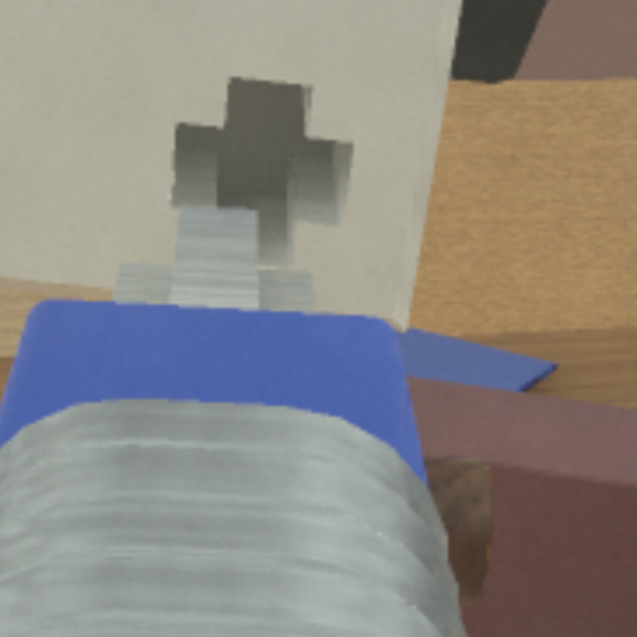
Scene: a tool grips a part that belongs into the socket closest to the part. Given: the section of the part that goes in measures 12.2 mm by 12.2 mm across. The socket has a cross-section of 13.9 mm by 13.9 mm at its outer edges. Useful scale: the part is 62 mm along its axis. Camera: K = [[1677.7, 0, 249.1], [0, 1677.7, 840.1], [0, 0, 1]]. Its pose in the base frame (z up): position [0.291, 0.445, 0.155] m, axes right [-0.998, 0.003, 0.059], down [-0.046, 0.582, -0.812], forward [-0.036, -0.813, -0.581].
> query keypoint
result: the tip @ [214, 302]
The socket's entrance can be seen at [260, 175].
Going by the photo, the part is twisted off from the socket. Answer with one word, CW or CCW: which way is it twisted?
CCW
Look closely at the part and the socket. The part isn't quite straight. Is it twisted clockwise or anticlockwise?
anticlockwise
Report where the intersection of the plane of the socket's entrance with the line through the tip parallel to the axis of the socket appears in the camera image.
[220, 174]
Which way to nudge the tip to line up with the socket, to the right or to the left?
Right
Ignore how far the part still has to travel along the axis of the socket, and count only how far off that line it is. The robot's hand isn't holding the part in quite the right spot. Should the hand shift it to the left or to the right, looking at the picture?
It should shift it to the right.
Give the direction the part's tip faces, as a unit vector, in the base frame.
[0.00, -1.00, 0.02]
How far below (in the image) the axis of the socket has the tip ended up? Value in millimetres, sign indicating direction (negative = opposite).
-0.1
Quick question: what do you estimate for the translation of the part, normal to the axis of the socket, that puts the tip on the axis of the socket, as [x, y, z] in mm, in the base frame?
[-3.2, 0.0, 0.1]
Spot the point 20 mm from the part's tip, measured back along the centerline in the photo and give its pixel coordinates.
[208, 424]
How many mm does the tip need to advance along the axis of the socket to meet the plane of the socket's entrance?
Can't tell exactly from nearly end-on: probably 23 to 38 mm. A side view would help.
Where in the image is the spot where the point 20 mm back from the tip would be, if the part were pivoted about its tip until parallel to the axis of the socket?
[208, 424]
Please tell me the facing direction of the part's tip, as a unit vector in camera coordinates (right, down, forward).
[0.00, -0.60, 0.80]
